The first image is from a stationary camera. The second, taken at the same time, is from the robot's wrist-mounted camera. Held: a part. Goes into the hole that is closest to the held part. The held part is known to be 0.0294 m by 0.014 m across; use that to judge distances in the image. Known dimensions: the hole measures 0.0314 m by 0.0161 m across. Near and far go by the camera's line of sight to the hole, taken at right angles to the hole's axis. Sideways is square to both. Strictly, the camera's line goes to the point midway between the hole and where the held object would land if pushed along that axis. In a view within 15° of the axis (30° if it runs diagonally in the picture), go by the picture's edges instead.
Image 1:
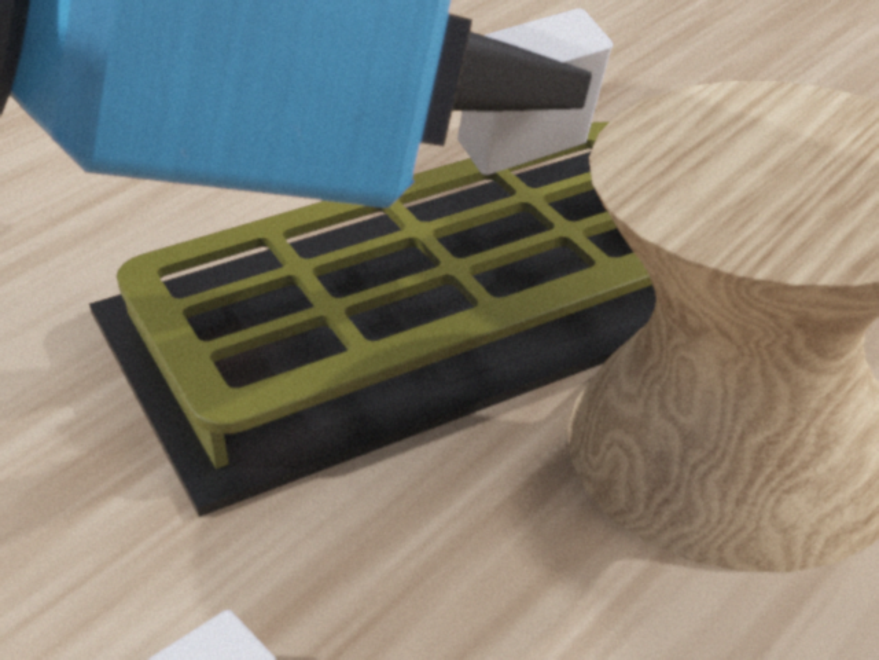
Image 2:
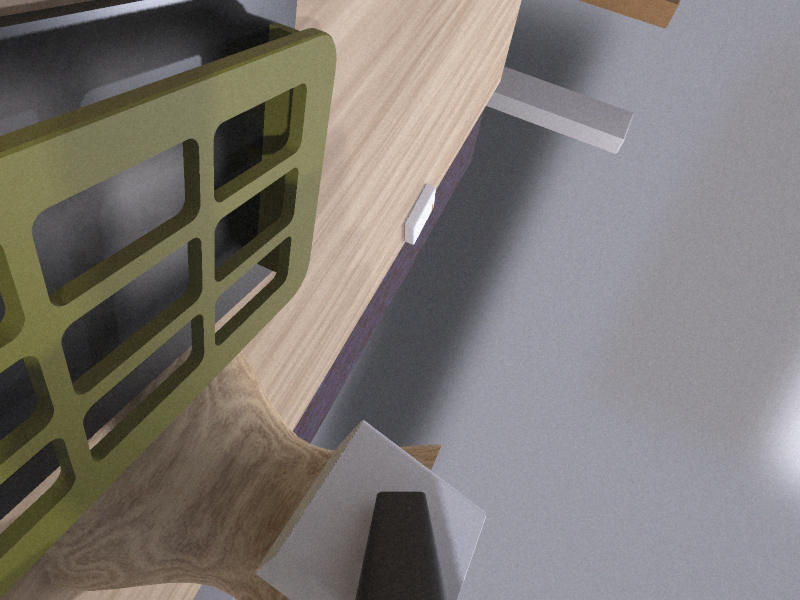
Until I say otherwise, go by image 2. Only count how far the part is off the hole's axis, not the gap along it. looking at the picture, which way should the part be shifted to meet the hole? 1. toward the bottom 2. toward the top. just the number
2

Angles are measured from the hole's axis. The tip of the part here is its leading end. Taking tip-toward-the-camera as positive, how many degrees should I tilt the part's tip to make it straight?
-14 degrees

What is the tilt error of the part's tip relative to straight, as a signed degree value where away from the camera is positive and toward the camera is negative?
-14°

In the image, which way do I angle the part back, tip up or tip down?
Tip down

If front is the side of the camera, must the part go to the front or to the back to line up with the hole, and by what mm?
To the back, 1.9 mm.
